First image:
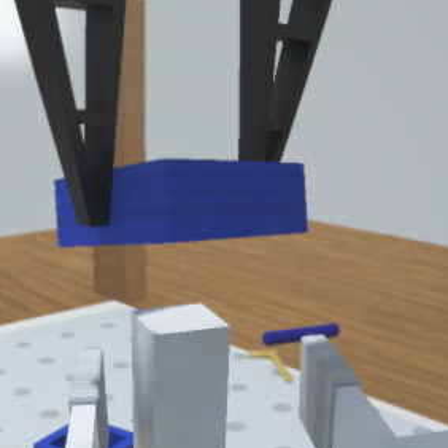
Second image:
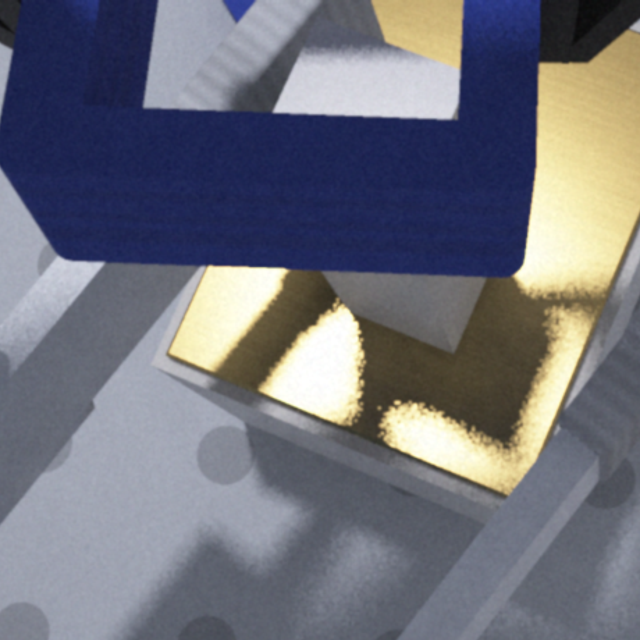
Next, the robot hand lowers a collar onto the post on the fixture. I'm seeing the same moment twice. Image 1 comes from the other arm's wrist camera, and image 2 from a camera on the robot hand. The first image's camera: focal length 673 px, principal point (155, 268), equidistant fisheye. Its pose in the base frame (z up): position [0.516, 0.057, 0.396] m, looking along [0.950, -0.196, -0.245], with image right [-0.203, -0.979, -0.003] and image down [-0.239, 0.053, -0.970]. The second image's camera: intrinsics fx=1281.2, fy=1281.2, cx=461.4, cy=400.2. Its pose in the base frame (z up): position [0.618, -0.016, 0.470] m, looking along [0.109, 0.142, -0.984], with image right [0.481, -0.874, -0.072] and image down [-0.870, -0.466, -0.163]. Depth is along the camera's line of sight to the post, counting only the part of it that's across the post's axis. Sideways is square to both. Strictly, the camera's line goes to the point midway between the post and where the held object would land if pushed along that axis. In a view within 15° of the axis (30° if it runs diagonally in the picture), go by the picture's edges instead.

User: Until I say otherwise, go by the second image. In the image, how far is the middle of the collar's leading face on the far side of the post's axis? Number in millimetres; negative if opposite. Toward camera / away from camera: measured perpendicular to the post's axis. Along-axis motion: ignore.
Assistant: -1.7
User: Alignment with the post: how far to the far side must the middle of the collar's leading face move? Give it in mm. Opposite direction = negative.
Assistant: 1.7
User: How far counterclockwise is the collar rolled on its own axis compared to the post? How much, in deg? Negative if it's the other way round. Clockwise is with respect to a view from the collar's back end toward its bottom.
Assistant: 21
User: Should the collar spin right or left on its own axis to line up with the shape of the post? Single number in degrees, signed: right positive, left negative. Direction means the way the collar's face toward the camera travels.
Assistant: -21
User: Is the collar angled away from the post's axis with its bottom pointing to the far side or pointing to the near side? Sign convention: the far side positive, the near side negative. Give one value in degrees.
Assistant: -8
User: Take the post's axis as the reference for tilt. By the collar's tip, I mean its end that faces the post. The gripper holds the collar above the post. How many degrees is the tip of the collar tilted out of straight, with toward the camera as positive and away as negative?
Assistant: +8°
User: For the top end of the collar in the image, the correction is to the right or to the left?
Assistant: left
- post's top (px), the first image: (179, 318)
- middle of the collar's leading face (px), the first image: (181, 239)
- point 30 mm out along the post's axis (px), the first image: (179, 180)
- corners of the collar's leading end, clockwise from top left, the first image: (54, 247), (189, 237), (311, 232), (168, 243)
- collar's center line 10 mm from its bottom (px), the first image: (178, 191)
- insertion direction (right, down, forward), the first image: [0.00, 0.97, 0.24]
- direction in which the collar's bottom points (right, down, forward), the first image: [0.06, 1.00, 0.06]
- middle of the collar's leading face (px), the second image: (306, 68)
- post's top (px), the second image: (359, 119)
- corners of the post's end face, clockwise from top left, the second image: (317, 16), (471, 73), (403, 226), (248, 165)
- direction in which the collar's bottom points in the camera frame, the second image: [-0.01, 0.34, 0.94]
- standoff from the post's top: 18.1 mm
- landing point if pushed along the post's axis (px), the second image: (341, 144)
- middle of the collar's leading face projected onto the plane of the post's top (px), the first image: (180, 322)
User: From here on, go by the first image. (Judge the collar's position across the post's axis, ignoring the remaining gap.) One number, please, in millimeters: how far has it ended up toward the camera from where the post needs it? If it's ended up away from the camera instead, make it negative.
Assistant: +3.1 mm
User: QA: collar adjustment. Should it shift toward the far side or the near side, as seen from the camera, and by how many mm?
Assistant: Far side, 3.1 mm
